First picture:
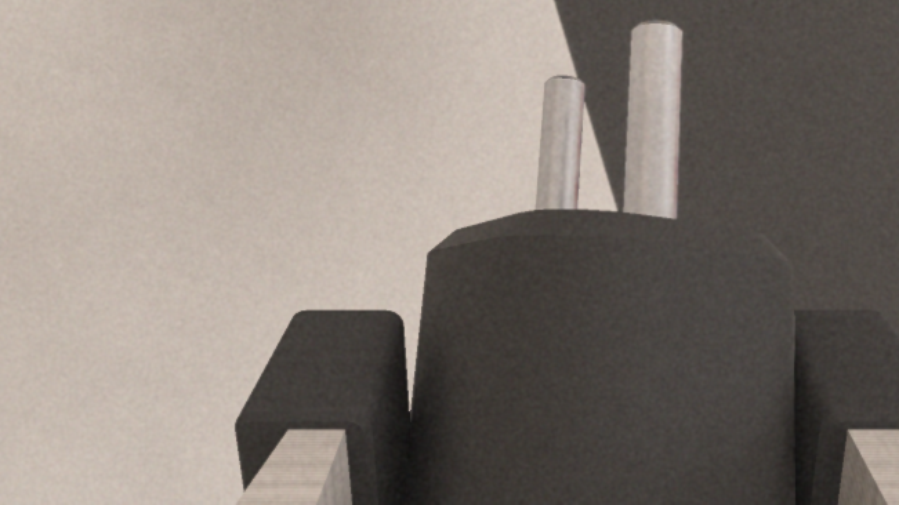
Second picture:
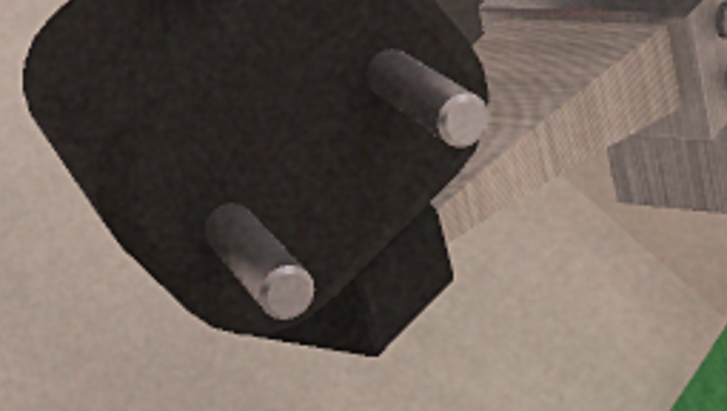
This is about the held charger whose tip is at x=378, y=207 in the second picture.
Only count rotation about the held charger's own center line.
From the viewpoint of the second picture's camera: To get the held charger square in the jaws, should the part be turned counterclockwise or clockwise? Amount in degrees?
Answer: Clockwise, 24.5°
